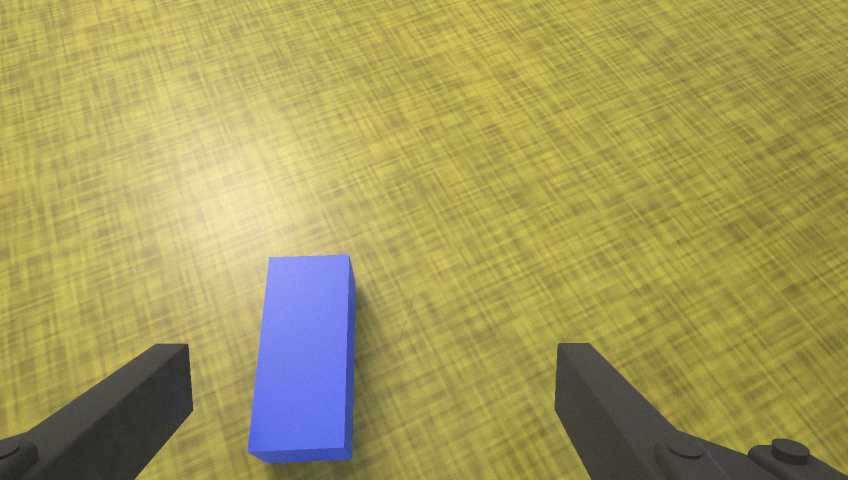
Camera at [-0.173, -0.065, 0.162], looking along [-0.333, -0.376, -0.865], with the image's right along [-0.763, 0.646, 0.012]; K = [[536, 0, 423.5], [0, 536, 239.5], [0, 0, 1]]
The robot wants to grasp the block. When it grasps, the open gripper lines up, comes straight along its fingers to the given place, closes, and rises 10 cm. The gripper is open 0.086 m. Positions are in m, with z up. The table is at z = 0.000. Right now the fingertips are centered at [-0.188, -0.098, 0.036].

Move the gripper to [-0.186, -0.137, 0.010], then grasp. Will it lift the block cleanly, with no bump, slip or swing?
Yes

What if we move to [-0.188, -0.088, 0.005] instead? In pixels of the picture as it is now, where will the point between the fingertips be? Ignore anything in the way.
[403, 436]

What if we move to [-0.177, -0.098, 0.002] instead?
[351, 436]

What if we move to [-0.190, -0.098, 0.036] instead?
[380, 371]

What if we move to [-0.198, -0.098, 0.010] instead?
[407, 381]
